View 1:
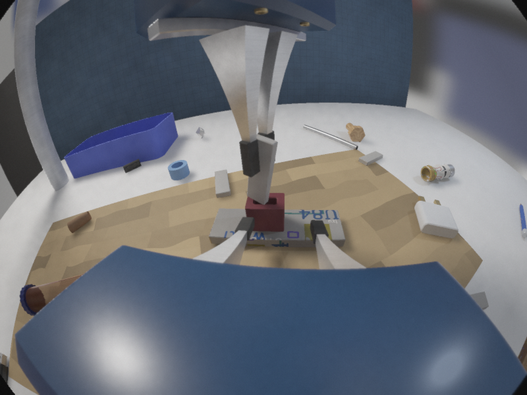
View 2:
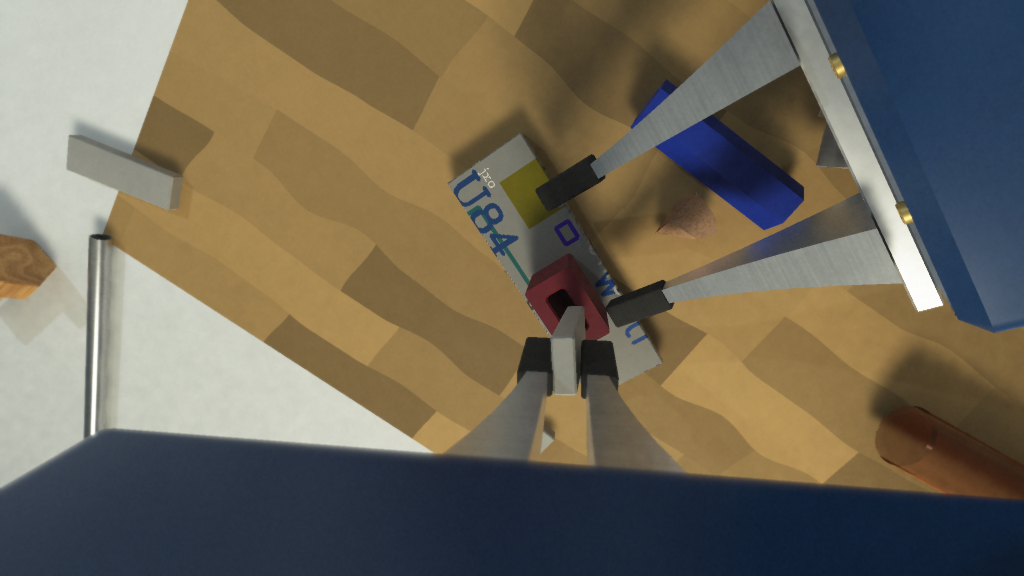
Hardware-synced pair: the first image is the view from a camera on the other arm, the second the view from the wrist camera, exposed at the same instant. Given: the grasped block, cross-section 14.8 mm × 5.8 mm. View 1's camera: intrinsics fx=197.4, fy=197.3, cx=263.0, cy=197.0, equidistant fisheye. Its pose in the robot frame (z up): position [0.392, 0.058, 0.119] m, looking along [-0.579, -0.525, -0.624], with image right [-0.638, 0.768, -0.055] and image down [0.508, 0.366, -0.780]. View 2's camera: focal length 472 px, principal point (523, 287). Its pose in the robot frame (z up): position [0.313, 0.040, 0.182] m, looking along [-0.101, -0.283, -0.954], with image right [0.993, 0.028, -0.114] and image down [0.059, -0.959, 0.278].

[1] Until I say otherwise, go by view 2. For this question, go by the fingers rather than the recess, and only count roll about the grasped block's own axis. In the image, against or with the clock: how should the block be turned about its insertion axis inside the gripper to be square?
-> with the clock
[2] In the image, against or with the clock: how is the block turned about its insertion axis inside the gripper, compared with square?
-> against the clock
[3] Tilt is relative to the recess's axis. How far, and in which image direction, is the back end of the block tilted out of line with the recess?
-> 4° to the left
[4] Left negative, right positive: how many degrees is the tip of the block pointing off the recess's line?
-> 4°
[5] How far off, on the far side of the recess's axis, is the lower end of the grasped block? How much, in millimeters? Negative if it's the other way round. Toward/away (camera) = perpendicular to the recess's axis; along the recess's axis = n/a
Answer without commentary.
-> 4.5
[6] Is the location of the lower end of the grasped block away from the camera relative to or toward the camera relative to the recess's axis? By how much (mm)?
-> 4.5 mm away
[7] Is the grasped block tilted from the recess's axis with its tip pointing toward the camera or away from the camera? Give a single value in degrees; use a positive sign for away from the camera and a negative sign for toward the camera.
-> 9
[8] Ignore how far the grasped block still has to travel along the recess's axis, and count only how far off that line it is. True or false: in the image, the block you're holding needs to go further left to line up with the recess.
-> True
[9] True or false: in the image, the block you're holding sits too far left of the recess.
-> False
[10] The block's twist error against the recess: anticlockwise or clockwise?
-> The twist error is clockwise.
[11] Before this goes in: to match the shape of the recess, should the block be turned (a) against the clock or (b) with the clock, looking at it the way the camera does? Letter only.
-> a
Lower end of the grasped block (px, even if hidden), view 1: (257, 198)
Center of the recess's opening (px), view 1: (265, 200)
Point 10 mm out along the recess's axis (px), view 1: (264, 189)
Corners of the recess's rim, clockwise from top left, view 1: (254, 197), (277, 197), (276, 204), (253, 203)
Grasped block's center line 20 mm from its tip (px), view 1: (260, 175)
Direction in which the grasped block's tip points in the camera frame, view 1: [-0.11, 0.75, 0.65]
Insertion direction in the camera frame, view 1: [0.05, 0.78, 0.62]
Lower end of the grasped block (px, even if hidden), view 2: (576, 327)
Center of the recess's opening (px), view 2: (567, 312)
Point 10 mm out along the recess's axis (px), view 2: (566, 323)
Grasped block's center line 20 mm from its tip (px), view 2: (571, 341)
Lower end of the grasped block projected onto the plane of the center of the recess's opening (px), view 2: (576, 325)
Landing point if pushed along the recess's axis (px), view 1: (257, 200)
